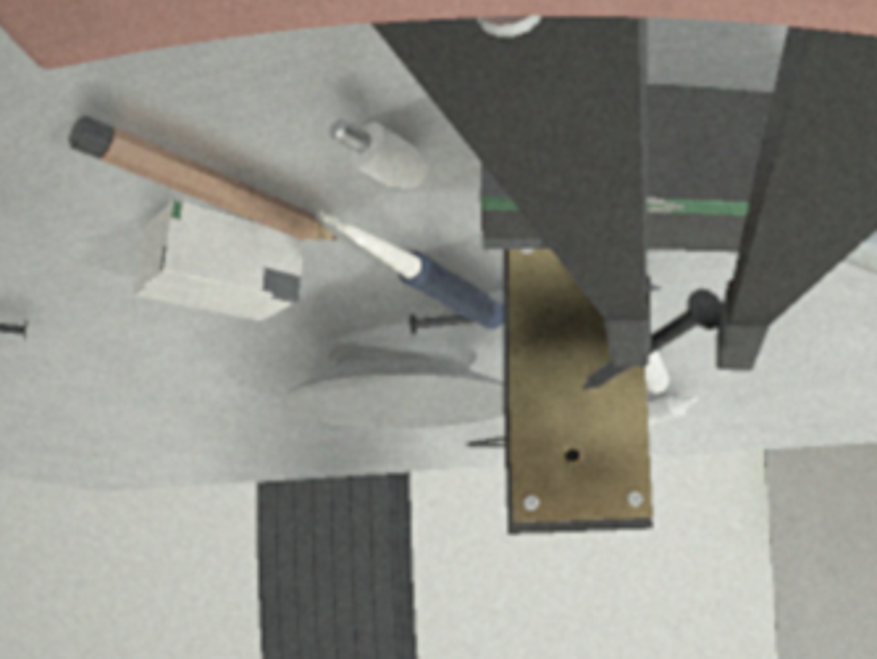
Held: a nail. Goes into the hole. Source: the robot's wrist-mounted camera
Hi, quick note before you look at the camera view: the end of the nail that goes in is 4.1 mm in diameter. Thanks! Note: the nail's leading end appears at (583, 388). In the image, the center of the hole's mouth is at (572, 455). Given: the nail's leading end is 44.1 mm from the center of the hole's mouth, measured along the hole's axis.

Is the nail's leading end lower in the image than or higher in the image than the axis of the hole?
Higher
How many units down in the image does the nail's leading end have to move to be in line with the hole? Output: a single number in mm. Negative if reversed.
10.4
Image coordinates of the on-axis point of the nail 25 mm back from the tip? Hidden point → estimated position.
(635, 354)
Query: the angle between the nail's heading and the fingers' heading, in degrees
33
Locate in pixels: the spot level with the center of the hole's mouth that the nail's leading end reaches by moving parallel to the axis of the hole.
(573, 421)
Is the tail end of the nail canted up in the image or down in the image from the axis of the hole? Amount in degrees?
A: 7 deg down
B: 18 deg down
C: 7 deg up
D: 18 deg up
C
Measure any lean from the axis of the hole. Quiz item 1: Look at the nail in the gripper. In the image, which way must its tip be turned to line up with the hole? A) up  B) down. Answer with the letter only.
A
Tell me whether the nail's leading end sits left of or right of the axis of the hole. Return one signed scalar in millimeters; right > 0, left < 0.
0.2
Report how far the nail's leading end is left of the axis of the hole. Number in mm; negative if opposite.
-0.2
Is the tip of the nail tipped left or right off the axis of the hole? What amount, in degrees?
24 deg left
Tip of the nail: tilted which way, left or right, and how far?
24° to the left
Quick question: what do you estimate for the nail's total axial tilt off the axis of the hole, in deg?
25
